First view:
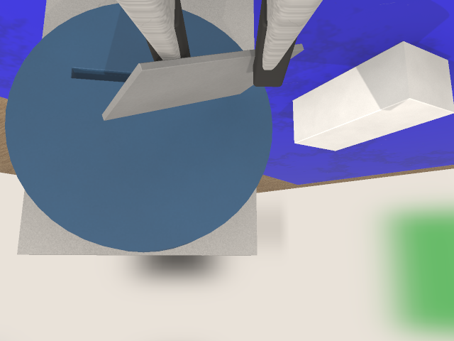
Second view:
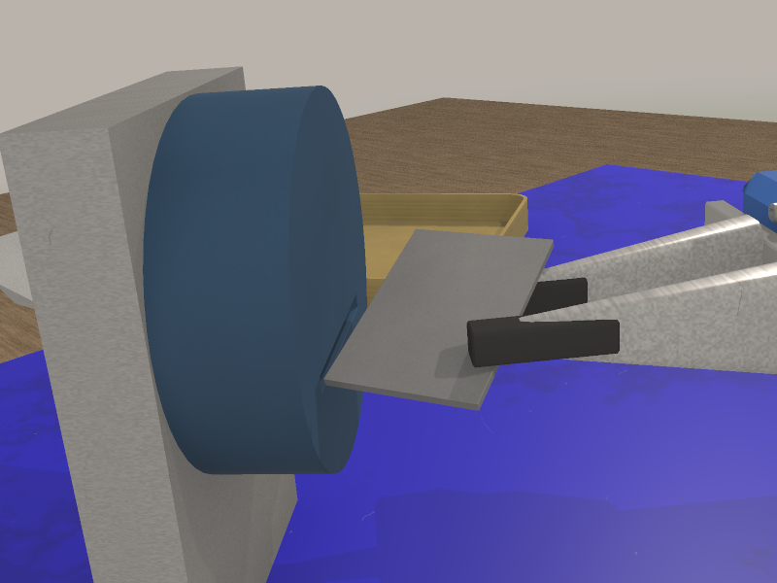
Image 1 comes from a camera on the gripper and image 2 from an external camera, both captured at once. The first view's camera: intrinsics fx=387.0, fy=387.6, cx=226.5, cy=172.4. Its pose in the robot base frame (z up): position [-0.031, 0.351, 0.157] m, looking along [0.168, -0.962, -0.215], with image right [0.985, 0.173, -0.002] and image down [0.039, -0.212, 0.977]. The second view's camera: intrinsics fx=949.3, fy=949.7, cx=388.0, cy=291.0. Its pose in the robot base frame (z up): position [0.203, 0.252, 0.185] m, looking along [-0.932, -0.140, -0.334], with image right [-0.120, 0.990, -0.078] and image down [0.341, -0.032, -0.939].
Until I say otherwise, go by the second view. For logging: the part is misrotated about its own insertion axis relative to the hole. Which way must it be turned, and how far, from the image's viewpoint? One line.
clockwise 22 degrees
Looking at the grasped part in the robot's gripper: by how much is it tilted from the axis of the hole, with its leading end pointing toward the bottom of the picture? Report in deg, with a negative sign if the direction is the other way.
-8
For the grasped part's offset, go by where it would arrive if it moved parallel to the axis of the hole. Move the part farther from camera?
Yes
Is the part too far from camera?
No
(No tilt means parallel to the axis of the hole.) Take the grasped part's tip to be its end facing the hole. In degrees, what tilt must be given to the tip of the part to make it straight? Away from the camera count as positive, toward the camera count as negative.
-19°
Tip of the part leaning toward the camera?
No
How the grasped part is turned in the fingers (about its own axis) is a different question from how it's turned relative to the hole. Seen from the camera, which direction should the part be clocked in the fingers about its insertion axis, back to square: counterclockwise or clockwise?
clockwise
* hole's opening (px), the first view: (149, 78)
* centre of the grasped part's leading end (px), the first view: (178, 103)
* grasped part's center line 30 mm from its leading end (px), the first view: (216, 69)
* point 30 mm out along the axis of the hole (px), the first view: (147, 38)
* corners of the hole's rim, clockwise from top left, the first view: (72, 67), (222, 79), (222, 89), (71, 77)
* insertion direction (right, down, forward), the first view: [-0.17, 0.21, 0.96]
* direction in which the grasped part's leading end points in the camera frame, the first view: [-0.50, 0.20, 0.84]
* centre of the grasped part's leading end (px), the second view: (373, 301)
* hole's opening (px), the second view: (341, 337)
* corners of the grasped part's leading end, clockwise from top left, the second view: (414, 229), (416, 235), (326, 383), (323, 377)
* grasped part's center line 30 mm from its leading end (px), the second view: (480, 314)
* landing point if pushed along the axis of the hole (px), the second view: (328, 302)
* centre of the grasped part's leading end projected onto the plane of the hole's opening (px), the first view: (176, 114)
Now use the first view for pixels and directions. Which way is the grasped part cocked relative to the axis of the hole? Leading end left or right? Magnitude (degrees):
left, 20°
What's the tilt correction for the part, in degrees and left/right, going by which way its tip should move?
20° right
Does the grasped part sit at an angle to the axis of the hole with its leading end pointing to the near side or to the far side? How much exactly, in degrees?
near side, 1°
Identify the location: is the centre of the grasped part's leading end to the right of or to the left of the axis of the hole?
right
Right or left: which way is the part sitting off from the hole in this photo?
right
